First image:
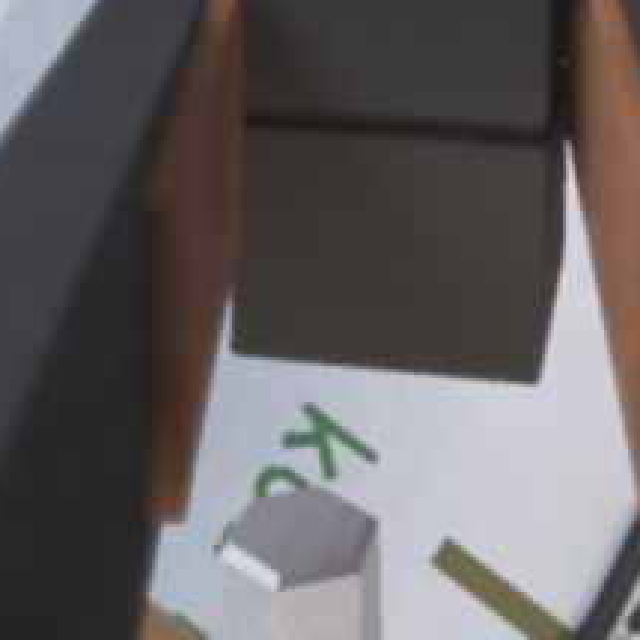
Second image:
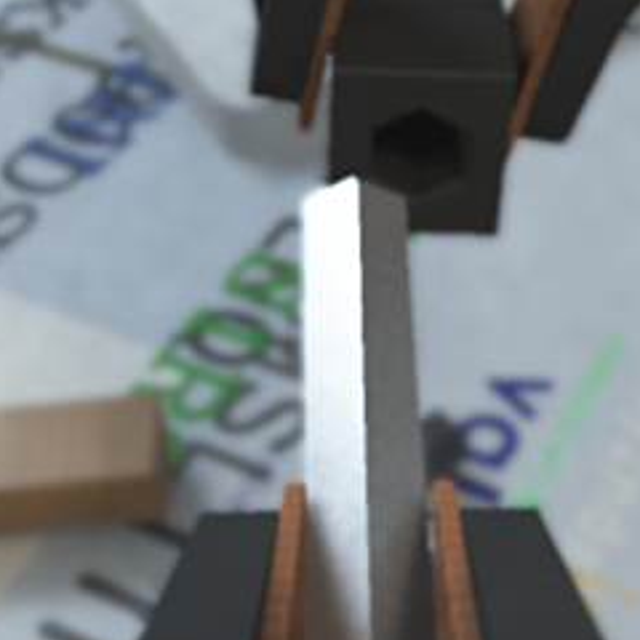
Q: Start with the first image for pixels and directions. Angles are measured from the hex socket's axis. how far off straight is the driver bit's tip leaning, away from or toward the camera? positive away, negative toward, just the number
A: -6°

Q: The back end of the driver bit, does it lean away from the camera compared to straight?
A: Yes

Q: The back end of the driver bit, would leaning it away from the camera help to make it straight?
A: No

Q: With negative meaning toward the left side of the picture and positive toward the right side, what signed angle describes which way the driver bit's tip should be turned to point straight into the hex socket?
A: +3°

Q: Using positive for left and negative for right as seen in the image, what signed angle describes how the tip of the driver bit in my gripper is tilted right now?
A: 3°

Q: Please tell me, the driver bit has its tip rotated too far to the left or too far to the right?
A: Too far to the left.

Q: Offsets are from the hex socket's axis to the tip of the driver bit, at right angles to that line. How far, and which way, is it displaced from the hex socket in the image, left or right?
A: 6 mm left

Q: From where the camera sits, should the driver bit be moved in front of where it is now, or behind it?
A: behind
